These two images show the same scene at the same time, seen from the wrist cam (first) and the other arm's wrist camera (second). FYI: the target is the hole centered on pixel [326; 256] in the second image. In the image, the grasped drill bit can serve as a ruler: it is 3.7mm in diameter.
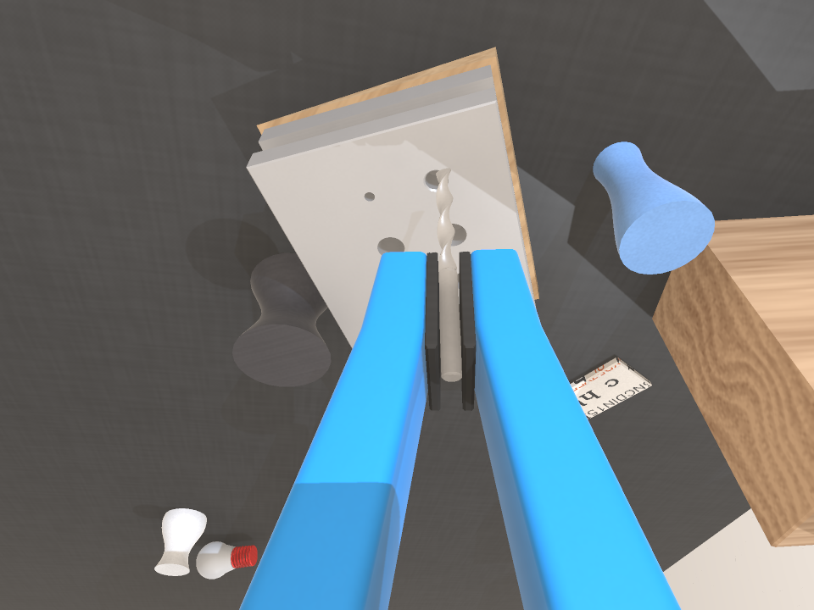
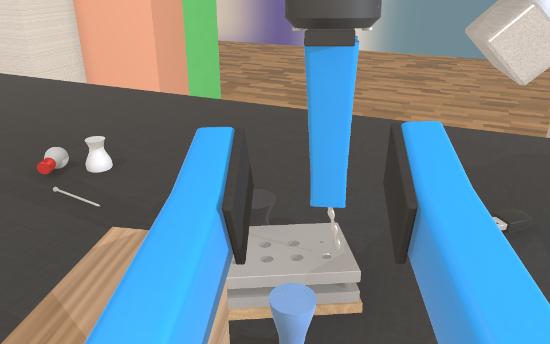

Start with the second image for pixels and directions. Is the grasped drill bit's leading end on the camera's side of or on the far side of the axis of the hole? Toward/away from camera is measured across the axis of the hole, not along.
Camera's side

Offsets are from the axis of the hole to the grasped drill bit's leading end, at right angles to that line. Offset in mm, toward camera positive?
2.0 mm

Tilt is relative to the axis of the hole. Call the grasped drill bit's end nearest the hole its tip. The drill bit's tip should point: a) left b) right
a

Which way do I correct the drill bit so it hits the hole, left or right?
left

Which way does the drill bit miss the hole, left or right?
right
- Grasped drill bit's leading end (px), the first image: [443, 171]
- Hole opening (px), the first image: [436, 181]
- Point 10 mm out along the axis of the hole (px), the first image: [435, 205]
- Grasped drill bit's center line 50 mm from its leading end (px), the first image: [451, 374]
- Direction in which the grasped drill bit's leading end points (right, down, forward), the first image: [0.01, -0.84, 0.54]
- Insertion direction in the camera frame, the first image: [0.04, -0.72, 0.70]
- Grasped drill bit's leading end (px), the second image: [337, 248]
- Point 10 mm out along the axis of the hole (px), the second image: [327, 240]
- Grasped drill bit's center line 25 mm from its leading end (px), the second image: [330, 208]
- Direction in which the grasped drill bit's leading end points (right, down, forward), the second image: [0.21, 0.93, 0.32]
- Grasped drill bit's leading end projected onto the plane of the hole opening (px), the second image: [337, 258]
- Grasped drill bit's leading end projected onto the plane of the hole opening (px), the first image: [443, 157]

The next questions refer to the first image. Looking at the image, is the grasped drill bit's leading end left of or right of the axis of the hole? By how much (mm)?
Right, 1.8 mm

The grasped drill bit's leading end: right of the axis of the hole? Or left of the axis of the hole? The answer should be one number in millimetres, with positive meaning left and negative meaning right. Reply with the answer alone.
-1.8
